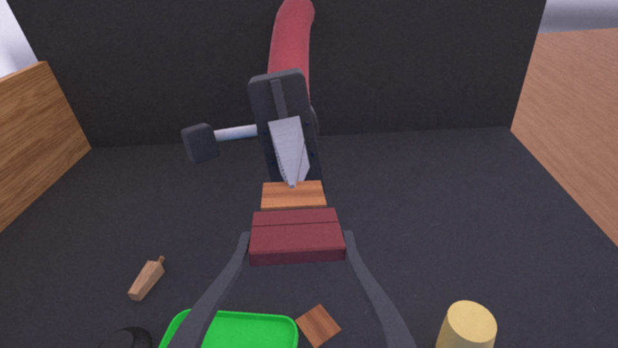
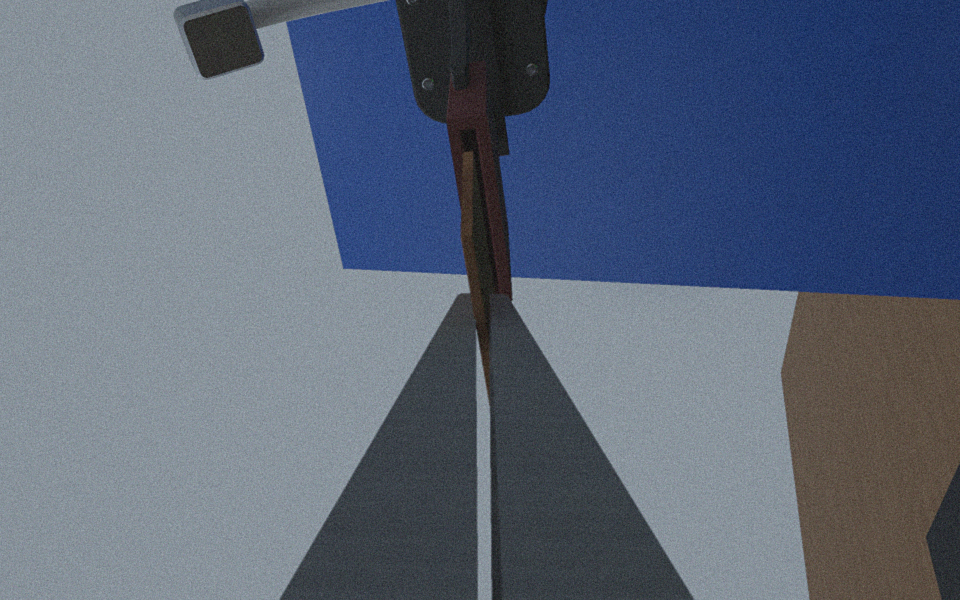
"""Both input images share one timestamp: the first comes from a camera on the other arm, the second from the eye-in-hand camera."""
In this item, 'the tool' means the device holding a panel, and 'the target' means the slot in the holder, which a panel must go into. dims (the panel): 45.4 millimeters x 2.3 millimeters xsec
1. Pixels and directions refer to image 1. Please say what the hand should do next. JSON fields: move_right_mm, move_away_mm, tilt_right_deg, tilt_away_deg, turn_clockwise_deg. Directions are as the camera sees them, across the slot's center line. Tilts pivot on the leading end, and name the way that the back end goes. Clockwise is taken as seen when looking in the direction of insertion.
{"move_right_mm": 0.0, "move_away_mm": 0.0, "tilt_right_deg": 0, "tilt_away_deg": 0, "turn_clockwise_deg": 0}

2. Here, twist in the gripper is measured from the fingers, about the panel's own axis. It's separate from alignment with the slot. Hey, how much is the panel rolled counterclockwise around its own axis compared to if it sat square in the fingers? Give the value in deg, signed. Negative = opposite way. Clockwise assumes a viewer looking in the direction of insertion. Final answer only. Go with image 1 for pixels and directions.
10
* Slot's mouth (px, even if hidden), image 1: (294, 216)
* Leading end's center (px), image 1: (294, 207)
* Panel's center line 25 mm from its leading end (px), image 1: (292, 191)
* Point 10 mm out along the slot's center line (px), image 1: (294, 208)
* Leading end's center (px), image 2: (481, 238)
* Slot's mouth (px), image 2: (481, 216)
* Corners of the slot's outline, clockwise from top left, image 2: (461, 131), (475, 129), (499, 292), (486, 294)
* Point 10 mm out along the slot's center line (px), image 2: (481, 235)
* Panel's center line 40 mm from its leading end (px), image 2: (482, 333)
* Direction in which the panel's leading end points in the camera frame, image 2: [0.00, -0.54, 0.84]
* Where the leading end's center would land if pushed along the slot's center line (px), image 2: (481, 216)
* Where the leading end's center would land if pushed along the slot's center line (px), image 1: (294, 216)
